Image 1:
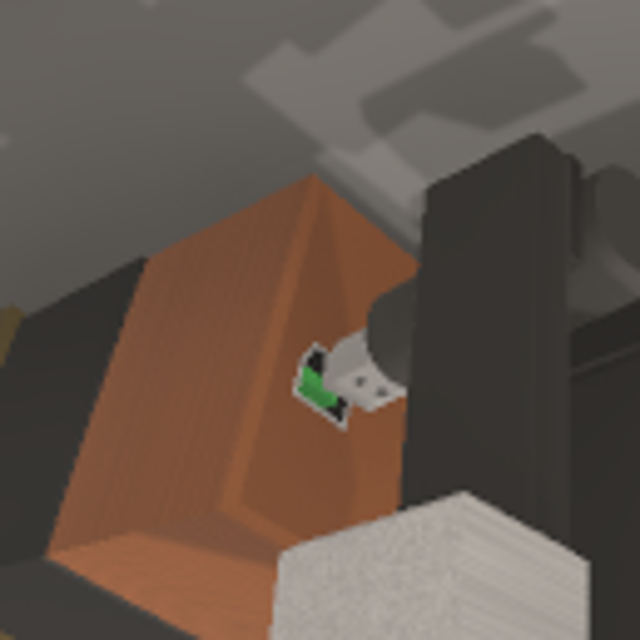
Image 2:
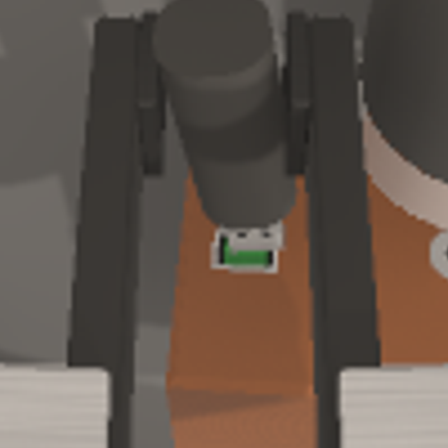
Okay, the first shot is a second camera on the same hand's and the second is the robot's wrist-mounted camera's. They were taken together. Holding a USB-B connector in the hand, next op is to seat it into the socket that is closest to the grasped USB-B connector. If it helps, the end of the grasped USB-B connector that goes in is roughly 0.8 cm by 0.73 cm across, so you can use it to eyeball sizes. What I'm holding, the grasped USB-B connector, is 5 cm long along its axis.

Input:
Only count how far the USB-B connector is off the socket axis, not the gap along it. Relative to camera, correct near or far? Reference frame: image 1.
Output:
Near
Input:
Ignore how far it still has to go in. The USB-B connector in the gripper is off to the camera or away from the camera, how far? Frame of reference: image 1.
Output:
Away from the camera, 2.2 mm.
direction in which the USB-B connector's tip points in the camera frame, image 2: [0.13, 0.62, 0.77]
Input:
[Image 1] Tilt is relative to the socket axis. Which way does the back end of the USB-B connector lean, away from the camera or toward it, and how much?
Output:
Toward the camera, 5 degrees.
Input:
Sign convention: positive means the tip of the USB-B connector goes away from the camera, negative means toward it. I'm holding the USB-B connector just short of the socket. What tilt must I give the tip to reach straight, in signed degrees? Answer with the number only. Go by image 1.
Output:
-5
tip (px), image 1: [347, 376]
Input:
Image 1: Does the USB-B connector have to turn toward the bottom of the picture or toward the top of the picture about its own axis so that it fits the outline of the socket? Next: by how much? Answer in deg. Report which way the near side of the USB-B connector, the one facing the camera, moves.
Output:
up, 4°
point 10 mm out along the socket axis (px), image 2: [246, 214]
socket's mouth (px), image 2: [245, 243]
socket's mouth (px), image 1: [325, 383]
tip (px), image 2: [257, 230]
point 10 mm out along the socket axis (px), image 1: [380, 363]
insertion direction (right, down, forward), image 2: [0.00, 0.62, 0.79]
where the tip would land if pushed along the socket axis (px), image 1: [336, 380]
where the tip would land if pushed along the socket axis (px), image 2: [257, 236]
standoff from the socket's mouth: 2.1 mm
